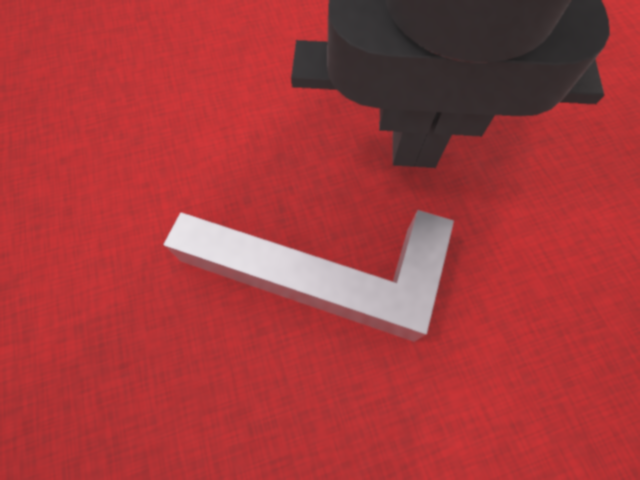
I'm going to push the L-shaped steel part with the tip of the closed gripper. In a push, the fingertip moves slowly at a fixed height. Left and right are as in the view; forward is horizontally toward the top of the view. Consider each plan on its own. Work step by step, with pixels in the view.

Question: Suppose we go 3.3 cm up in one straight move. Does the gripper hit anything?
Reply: Path of the gripper's tip: (412, 152) to (429, 107)
Height above the table: 1.0 cm to 4.3 cm
Nothing is in the way.
Answer: No

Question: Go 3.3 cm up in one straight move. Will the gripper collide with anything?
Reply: Path of the gripper's tip: (412, 152) to (429, 108)
Height above the table: 1.0 cm to 4.3 cm
Nothing is in the way.
Answer: No

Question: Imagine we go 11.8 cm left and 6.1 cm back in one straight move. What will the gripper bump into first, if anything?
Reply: Path of the gripper's tip: (412, 152) to (169, 263)
Height above the table: 1.0 cm to 1.0 cm
After 8.7 cm, a finger hits the L-shaped steel part at (229, 228).
Answer: The L-shaped steel part

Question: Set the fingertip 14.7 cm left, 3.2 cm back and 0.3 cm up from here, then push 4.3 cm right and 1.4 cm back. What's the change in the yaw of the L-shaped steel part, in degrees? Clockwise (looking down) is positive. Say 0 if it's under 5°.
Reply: Center of mass: (326, 273)
Path: (115, 205) to (200, 231)
Looking along the push, its line passes 0.1 cm left of the center of mass.
That leaves almost no lever to turn it.
Answer: 0

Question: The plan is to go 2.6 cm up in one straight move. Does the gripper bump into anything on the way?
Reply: Path of the gripper's tip: (412, 152) to (425, 118)
Height above the table: 1.0 cm to 3.6 cm
Nothing is in the way.
Answer: No.
